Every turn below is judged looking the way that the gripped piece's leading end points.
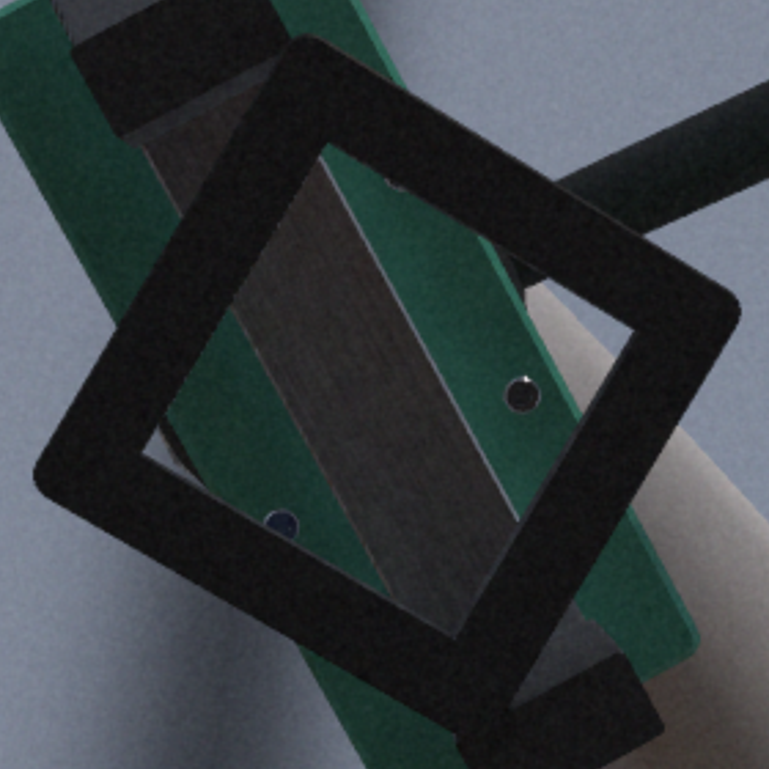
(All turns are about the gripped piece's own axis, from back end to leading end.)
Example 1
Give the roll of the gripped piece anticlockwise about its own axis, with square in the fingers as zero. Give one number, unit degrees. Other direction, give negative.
-30
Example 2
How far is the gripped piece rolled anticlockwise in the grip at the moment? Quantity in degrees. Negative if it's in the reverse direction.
-30
